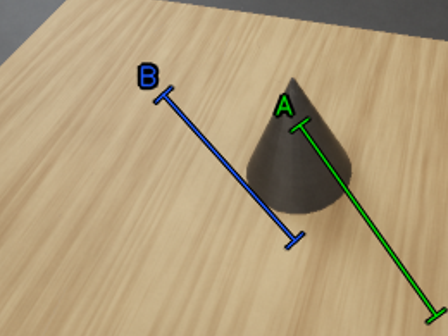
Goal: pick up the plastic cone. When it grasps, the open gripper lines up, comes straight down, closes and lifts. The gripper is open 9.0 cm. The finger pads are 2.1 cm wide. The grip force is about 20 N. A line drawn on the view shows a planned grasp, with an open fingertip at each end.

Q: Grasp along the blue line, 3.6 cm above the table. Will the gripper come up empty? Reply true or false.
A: true
